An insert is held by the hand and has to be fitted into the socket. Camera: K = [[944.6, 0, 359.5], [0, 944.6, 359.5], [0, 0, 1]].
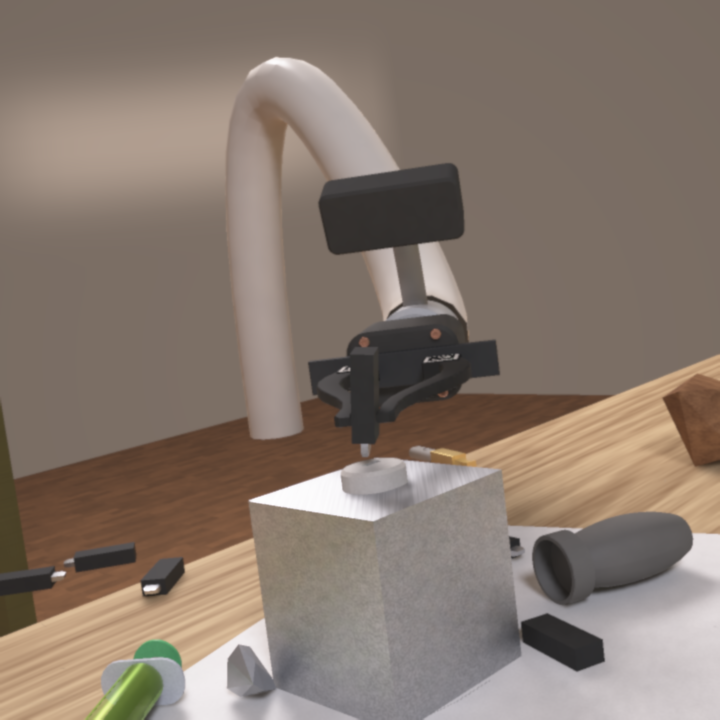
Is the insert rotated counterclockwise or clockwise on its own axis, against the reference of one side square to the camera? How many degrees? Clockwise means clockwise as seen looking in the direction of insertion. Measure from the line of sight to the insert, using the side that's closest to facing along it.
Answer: Clockwise, 8.7°

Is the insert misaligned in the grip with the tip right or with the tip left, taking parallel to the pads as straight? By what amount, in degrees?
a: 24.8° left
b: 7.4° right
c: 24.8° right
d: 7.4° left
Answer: d

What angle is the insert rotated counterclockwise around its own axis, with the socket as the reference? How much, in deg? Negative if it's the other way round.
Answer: +36.1

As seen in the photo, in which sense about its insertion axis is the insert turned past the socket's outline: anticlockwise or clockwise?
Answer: anticlockwise

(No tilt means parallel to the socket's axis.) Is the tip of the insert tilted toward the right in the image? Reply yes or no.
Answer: no

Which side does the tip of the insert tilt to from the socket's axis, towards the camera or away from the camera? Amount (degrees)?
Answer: Away, 6.9°

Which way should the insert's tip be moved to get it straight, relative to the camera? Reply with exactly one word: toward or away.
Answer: toward

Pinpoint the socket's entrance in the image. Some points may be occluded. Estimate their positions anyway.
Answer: (371,463)

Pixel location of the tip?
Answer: (366,454)

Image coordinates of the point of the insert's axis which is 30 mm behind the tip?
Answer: (364,372)

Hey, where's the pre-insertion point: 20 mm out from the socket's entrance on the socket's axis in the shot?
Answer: (365,407)

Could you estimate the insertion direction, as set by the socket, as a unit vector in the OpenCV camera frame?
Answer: [0.12, 0.99, 0.11]

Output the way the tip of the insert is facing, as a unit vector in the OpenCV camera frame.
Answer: [0.02, 0.97, 0.23]

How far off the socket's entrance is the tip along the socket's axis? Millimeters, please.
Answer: 3.5 mm

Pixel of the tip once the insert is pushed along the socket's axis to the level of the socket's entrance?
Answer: (367,464)
